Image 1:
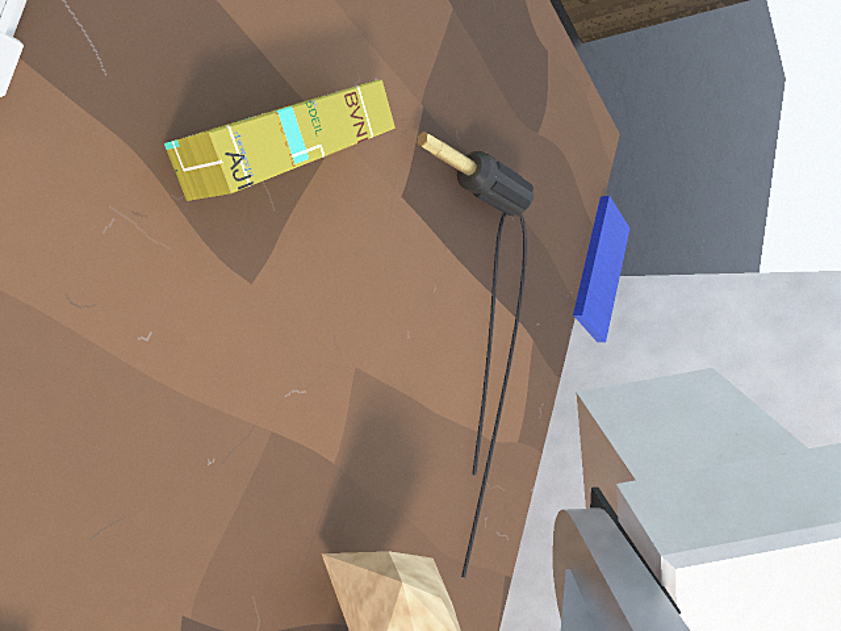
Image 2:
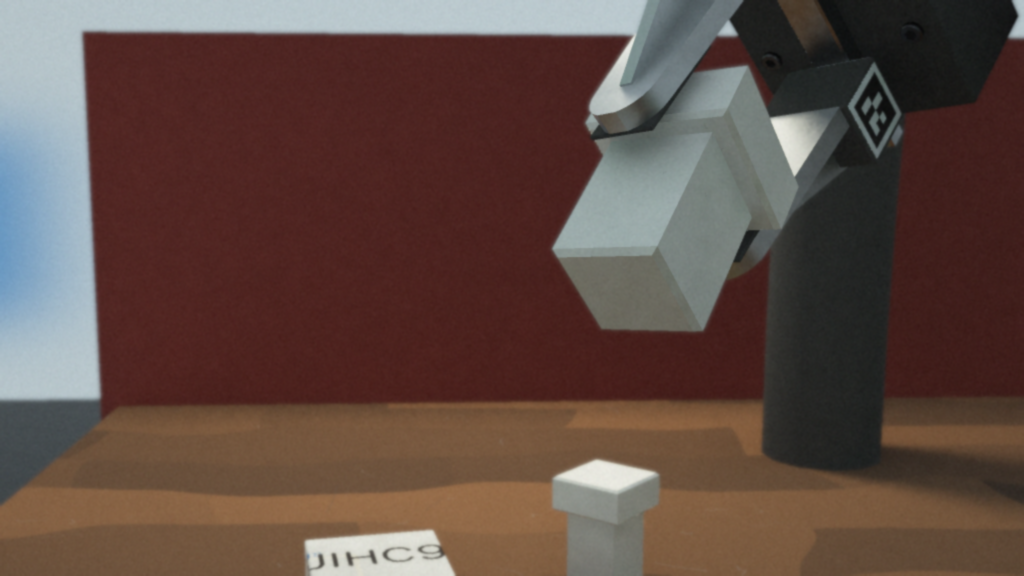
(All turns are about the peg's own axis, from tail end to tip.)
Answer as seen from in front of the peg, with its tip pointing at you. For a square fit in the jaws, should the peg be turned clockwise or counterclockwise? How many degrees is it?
counterclockwise, 9 degrees
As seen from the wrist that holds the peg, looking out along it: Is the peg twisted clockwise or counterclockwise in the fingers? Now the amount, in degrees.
counterclockwise, 9 degrees
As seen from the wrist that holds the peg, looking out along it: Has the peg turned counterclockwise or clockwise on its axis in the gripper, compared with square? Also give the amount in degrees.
counterclockwise, 9 degrees
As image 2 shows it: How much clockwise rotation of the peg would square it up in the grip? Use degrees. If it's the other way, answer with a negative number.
-9
